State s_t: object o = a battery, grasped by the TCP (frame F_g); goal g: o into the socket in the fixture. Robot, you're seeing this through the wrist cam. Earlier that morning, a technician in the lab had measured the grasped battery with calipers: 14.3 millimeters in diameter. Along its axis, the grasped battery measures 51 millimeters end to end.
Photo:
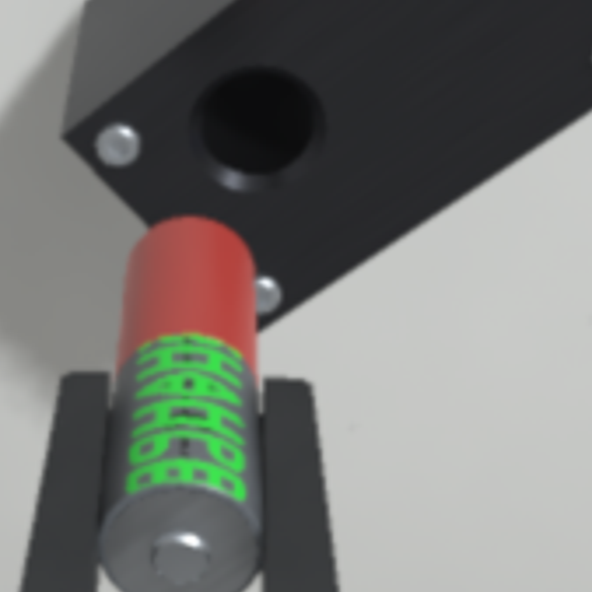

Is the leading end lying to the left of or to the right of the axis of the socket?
Left
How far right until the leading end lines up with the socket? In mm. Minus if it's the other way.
8
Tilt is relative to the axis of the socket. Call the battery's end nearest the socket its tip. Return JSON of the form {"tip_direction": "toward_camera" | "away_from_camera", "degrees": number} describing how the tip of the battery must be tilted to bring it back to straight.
{"tip_direction": "toward_camera", "degrees": 4}
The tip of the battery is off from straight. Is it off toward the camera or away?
away
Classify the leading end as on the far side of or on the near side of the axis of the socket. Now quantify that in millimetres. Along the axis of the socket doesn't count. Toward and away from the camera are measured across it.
1 mm to the near side
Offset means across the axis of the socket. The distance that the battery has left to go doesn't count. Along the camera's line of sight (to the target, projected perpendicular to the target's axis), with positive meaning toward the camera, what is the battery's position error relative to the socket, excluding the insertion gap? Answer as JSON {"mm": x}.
{"mm": 1}
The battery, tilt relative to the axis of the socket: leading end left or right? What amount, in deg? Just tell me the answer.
0°
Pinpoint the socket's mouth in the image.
(257, 130)
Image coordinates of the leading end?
(189, 274)
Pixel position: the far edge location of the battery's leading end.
(191, 329)
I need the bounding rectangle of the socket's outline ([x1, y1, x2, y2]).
[199, 76, 314, 181]
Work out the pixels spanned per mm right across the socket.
7.7
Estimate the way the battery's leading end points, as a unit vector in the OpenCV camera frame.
[0.05, -0.55, 0.83]
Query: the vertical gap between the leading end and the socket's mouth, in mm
38
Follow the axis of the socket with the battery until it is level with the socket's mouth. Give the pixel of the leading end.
(194, 121)
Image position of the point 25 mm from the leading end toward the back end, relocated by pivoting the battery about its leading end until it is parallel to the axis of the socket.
(185, 408)
